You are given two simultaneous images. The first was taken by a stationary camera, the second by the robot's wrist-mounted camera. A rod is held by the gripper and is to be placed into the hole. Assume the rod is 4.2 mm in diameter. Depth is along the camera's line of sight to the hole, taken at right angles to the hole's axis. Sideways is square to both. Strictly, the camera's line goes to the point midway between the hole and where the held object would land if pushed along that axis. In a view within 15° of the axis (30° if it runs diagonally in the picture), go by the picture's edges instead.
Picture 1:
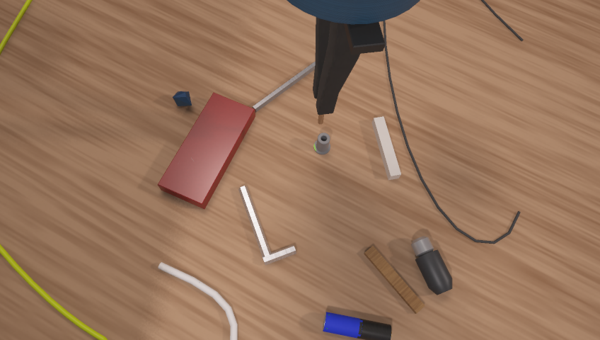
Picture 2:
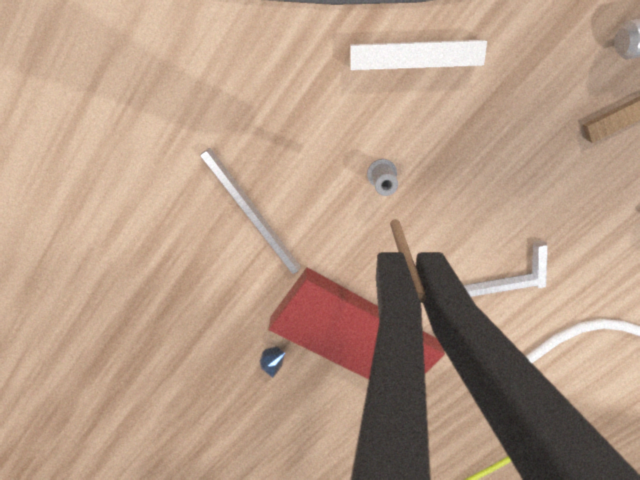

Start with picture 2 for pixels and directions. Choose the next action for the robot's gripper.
Move the rod 2.4 mm right and 5.1 mm to the near side. Then slide it straight in.
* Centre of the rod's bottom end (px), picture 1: [320, 122]
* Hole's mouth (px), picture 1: [323, 138]
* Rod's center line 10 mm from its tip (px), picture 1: [321, 115]
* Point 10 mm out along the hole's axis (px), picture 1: [325, 132]
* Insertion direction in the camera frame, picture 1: [-0.05, 0.39, 0.92]
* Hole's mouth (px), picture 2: [386, 185]
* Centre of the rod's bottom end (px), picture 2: [395, 223]
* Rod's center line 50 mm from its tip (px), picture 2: [418, 295]
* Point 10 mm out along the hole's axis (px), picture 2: [389, 193]
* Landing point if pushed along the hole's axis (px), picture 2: [385, 196]
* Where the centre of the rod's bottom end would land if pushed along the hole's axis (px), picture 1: [317, 138]
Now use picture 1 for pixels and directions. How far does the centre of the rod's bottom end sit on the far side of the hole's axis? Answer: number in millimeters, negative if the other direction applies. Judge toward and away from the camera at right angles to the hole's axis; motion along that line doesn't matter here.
-1.8
